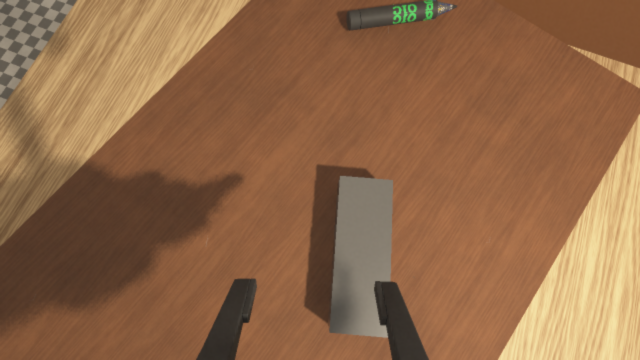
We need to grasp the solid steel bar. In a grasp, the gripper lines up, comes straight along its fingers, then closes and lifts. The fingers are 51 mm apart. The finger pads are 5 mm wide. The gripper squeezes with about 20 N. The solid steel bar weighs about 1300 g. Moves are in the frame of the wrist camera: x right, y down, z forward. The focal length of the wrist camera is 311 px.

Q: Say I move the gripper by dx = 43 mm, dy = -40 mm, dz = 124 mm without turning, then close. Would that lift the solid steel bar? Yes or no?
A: No

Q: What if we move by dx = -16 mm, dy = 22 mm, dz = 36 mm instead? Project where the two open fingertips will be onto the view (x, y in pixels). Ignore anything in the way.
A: (241, 301) and (334, 302)

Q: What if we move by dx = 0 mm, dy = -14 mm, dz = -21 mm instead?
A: (245, 262) and (384, 265)

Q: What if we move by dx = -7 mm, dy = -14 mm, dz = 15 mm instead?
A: (249, 242) and (354, 244)

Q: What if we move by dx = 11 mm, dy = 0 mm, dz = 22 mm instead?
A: (286, 267) and (387, 269)

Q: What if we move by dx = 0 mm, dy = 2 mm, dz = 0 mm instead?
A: (256, 286) and (374, 289)

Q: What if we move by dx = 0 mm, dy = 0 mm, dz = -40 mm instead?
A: (230, 325) and (397, 328)
